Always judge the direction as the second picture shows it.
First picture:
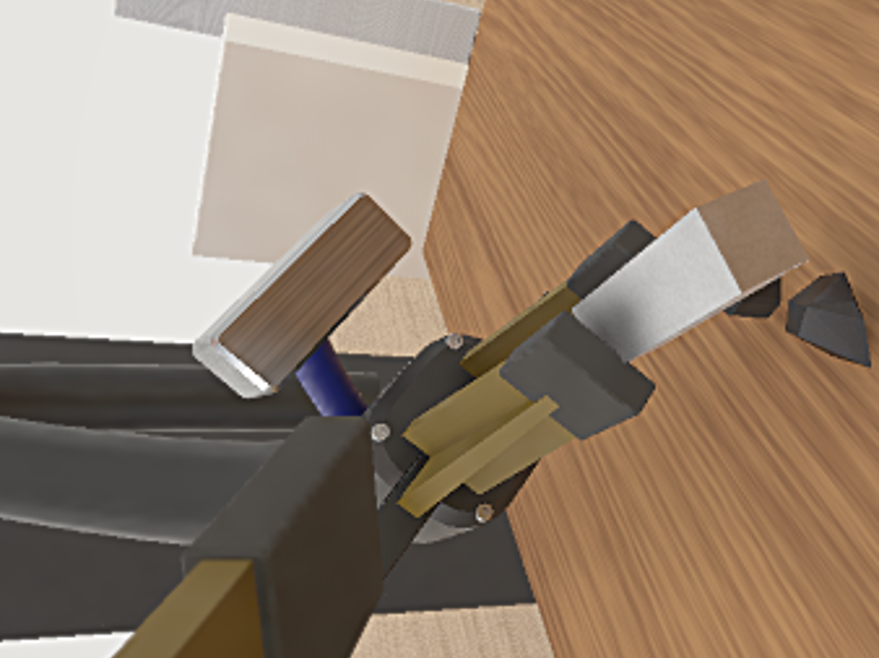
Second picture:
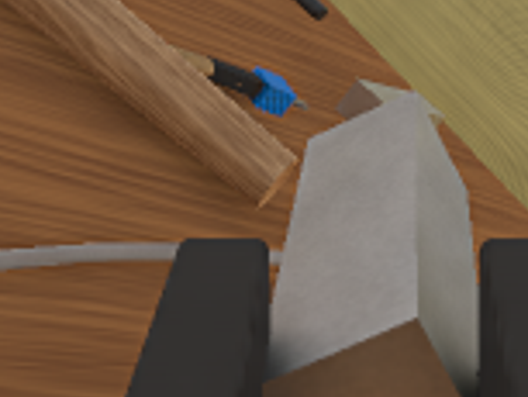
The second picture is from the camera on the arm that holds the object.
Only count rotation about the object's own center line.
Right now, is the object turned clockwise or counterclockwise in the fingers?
Counterclockwise
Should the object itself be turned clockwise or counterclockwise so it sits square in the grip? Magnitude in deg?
Clockwise, 26°
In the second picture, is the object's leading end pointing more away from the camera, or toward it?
Away
